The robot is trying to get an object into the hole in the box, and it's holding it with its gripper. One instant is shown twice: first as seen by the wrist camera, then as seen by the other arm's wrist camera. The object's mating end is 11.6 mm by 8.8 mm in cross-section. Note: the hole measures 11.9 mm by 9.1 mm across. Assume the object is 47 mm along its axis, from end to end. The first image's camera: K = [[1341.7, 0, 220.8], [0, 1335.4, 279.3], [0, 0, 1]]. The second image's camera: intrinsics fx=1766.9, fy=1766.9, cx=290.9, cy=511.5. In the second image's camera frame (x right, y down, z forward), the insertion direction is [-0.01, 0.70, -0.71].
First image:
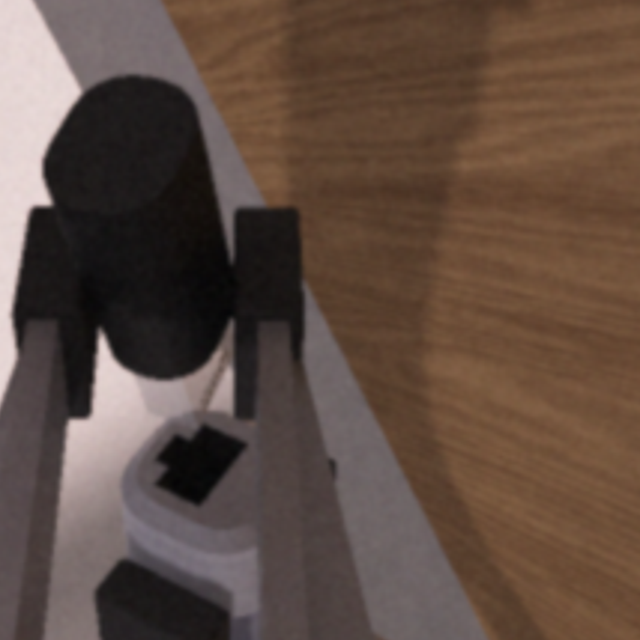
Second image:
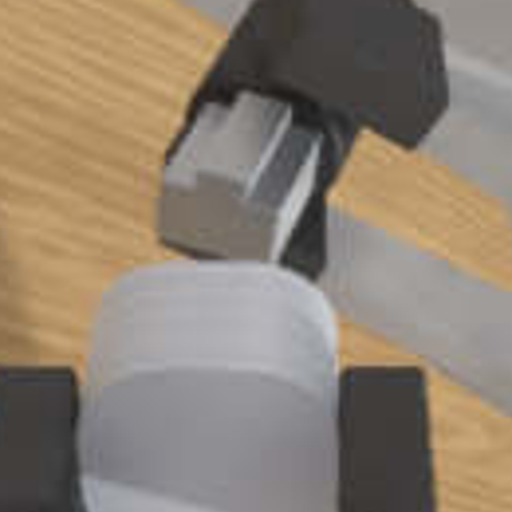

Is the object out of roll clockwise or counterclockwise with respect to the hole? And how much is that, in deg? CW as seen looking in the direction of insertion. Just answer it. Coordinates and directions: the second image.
Counterclockwise, 7.4°

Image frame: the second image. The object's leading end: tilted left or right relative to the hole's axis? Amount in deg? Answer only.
Left, 15.5°

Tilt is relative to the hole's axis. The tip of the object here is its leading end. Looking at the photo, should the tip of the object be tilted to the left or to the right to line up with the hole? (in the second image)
To the right.

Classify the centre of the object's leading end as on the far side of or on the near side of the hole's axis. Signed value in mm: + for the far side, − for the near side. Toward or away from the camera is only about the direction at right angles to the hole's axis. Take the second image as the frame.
-1.4

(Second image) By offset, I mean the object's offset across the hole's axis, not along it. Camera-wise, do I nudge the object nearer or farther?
farther
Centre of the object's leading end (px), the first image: [192, 381]
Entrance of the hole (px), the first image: [201, 464]
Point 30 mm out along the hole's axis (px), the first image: [195, 294]
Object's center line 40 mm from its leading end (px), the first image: [133, 184]
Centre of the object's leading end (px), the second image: [215, 226]
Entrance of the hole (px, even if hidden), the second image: [219, 332]
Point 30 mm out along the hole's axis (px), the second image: [230, 143]
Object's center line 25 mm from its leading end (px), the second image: [289, 95]
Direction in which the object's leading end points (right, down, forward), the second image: [-0.27, 0.65, -0.71]
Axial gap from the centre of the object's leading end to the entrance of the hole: 14.0 mm
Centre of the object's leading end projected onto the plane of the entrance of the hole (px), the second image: [209, 319]
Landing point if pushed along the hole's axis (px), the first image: [195, 455]
